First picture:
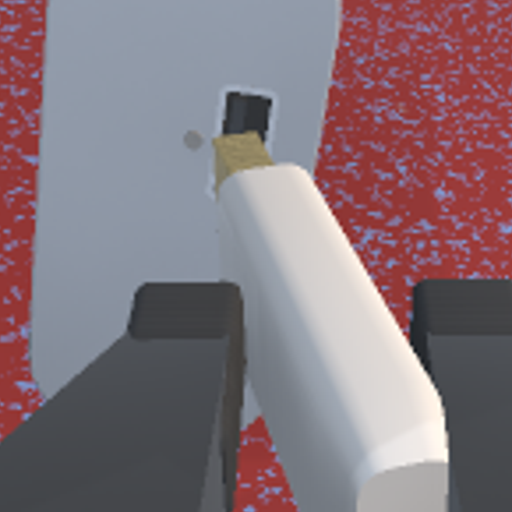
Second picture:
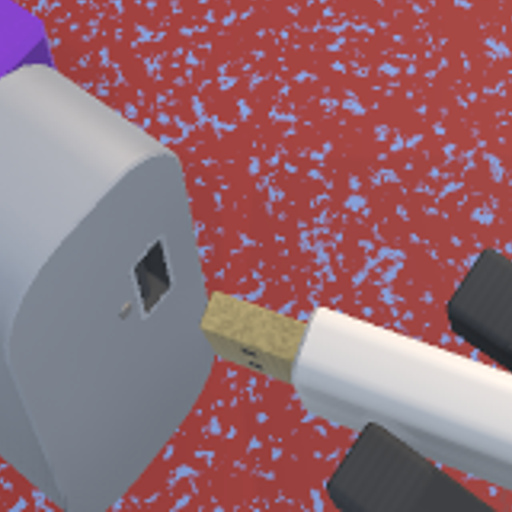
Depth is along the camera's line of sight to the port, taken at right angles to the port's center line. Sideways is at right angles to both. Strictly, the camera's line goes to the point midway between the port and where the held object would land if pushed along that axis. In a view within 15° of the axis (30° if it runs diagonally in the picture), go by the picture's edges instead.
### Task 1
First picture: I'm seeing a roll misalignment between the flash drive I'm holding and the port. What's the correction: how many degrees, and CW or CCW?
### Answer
10° CW
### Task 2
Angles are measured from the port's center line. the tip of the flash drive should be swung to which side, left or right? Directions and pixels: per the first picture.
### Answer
right
